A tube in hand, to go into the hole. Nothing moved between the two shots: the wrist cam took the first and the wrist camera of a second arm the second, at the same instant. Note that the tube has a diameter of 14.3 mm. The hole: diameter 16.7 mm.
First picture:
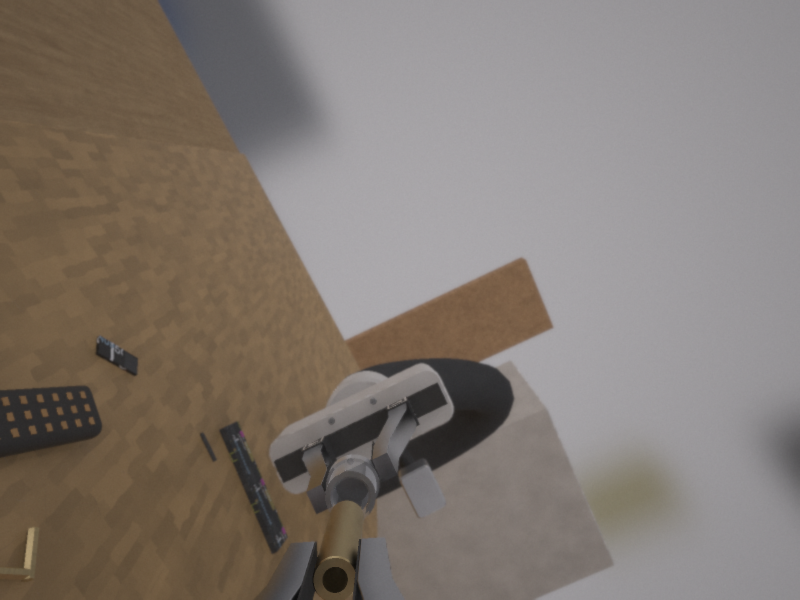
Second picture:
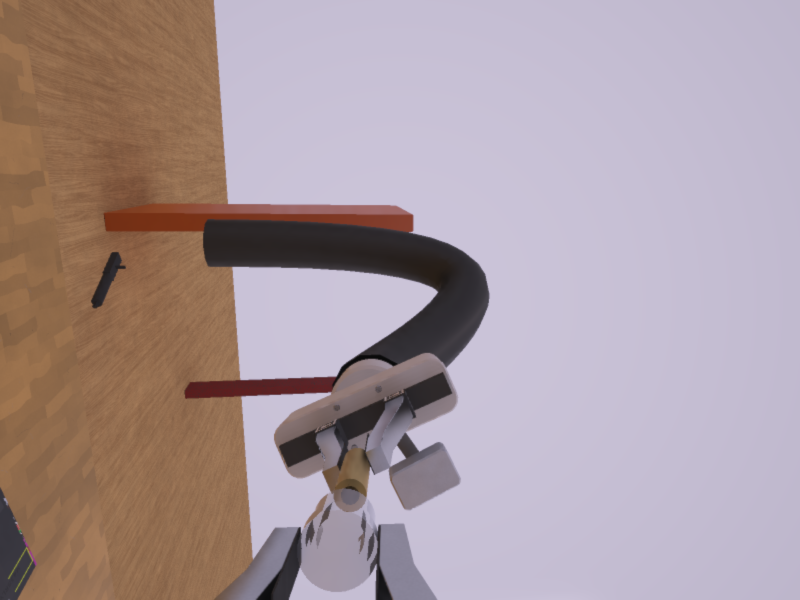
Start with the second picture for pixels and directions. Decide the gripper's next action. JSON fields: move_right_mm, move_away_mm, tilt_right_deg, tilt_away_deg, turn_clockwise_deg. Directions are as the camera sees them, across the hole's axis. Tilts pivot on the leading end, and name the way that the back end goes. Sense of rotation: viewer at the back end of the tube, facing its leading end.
{"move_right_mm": -0.2, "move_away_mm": -0.3, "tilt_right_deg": 0, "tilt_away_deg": 0, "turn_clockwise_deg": 0}
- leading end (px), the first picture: [346, 518]
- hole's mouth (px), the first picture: [350, 496]
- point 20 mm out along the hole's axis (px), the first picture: [347, 513]
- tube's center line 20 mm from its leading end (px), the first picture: [342, 539]
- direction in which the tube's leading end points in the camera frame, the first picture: [-0.04, 0.05, 1.00]
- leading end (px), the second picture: [350, 495]
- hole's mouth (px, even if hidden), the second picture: [344, 520]
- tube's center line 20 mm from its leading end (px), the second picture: [353, 479]
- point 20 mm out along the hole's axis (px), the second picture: [348, 500]
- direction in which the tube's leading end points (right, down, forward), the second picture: [0.02, -0.03, -1.00]
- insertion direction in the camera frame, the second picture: [0.02, -0.02, -1.00]
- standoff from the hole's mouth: 26 mm
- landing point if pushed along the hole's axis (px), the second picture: [344, 521]
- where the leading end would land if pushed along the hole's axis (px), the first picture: [350, 496]
